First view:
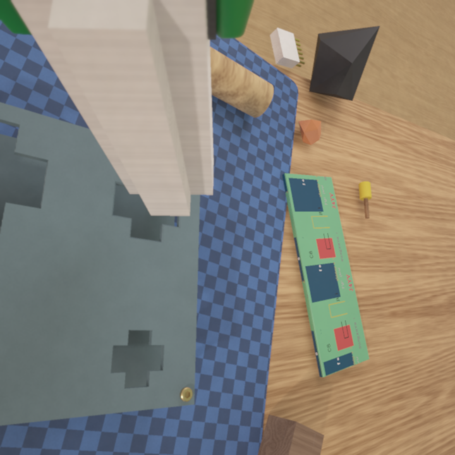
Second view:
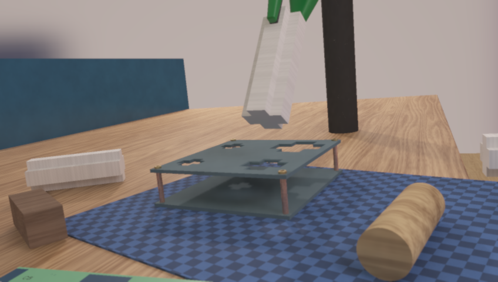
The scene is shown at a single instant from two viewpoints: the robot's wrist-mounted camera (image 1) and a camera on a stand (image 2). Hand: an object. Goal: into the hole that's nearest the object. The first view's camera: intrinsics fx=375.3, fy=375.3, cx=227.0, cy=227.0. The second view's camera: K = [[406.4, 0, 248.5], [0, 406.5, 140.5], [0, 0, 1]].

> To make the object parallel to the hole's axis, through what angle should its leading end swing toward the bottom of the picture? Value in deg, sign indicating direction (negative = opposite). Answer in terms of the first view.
-1

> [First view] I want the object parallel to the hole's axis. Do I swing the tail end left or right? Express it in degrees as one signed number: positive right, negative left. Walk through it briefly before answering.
Leading end at (172, 176)
50 mm back along its center line: (155, 117)
If it were straight, that would be at (233, 131)
The difference has a component of 70.8 px left
At about 2.57 px/mm, that's 70.8 / 2.57 = 27.5 mm
Its tail end leans asin(27.5 / 50) = 33° that way, so its leading end points right
Answer: 33

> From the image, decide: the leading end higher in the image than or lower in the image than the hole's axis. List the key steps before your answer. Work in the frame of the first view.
Leading end at (172, 176), hole at (149, 205)
Gap along the axis ≈ 39.3 mm
Pushed straight in, it lands at (140, 200)
Its miss has a component of 3.5 px toward the top of the picture
Scale that way ≈ 1.69 px/mm
Offset = 3.5 / 1.69 = 2.1 mm
Answer: Higher
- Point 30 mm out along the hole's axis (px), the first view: (173, 189)
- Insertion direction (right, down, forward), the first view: [-0.57, 0.23, 0.79]
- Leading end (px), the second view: (264, 119)
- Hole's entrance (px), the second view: (263, 164)
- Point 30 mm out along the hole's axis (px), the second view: (260, 131)
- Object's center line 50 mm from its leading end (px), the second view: (274, 71)
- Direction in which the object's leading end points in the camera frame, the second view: [-0.19, 0.92, -0.34]
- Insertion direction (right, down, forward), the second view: [0.09, 0.98, 0.16]
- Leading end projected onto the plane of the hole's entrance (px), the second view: (268, 162)
